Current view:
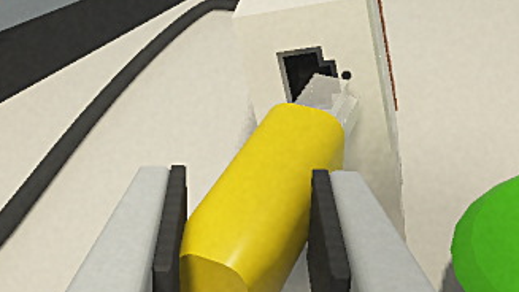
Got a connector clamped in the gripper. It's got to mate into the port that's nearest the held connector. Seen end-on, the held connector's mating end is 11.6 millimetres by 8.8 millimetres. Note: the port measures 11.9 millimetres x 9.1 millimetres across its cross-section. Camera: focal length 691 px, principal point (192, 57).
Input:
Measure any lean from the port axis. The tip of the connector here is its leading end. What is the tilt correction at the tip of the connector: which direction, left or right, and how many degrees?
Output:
Left, 15°
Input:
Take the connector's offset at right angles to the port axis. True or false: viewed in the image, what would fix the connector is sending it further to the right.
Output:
False
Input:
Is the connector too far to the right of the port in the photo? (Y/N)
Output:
Y
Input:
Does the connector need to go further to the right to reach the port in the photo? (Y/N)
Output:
N
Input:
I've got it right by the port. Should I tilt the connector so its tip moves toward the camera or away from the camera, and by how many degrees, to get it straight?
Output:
Tip away from the camera, 5°
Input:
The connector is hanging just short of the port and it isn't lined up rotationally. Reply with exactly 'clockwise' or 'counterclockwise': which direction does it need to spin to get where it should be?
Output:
counterclockwise
